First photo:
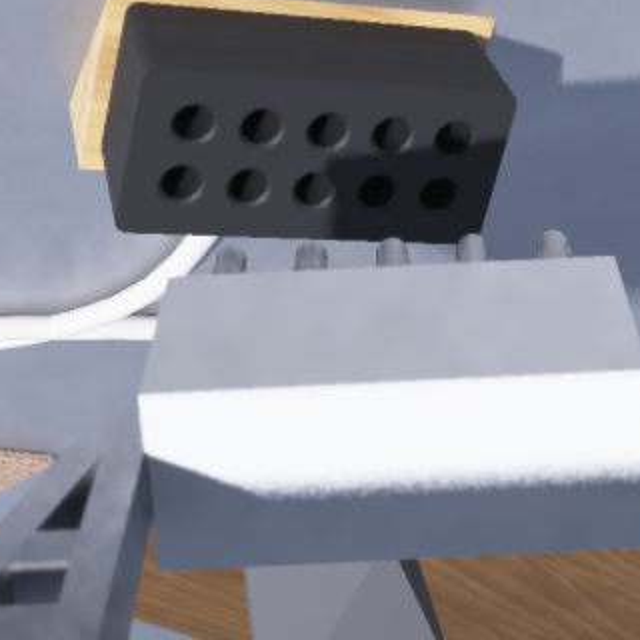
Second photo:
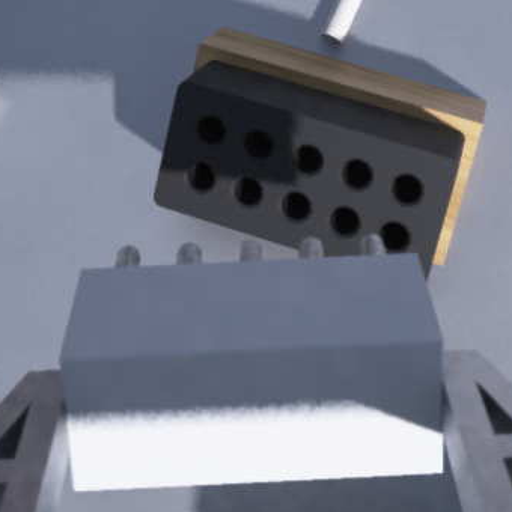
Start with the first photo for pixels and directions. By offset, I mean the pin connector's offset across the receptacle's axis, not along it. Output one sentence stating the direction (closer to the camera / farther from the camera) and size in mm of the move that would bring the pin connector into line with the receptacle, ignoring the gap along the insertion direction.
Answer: Move it 3 mm farther from the camera.
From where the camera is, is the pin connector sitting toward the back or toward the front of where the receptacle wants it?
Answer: front
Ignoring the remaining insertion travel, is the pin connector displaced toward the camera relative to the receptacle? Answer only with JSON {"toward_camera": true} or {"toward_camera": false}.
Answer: {"toward_camera": true}
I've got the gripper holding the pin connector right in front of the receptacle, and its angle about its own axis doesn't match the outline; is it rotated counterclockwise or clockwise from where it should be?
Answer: It's rotated 14.8° counterclockwise from where it should be.
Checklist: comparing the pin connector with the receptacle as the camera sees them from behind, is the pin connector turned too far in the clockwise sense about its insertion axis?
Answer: No
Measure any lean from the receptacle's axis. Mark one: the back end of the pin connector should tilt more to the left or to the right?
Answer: right
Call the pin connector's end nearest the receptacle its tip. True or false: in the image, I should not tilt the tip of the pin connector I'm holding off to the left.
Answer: False
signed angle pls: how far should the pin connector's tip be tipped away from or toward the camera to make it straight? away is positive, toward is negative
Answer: -12.1°
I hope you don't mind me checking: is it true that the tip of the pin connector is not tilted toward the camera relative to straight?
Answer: Yes
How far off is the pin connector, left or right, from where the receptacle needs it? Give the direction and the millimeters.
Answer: 2 mm right
